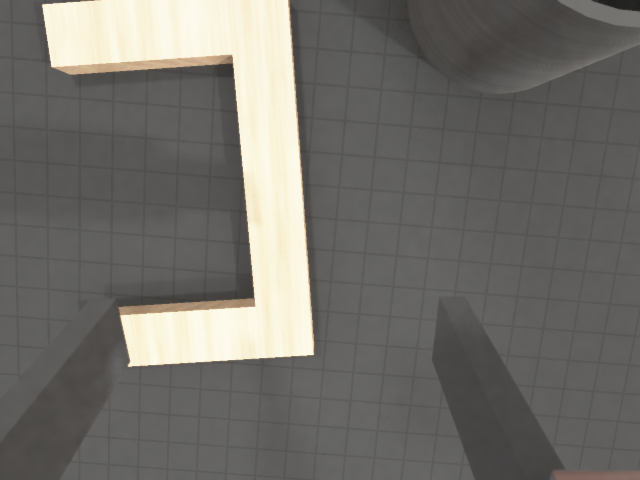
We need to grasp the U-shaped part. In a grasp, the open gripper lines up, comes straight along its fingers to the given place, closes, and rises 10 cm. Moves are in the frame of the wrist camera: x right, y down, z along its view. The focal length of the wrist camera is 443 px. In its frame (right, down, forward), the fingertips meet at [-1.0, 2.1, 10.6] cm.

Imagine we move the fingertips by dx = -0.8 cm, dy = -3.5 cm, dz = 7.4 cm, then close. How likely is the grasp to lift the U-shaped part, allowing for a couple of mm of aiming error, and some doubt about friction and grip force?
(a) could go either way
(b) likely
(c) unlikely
a

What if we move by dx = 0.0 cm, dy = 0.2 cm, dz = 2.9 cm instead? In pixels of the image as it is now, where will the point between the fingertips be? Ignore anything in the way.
[287, 313]

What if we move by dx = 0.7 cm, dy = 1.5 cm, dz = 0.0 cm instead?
[310, 388]

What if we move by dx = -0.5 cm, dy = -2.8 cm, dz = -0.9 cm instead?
[255, 206]

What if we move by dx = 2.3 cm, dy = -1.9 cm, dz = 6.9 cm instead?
[353, 246]
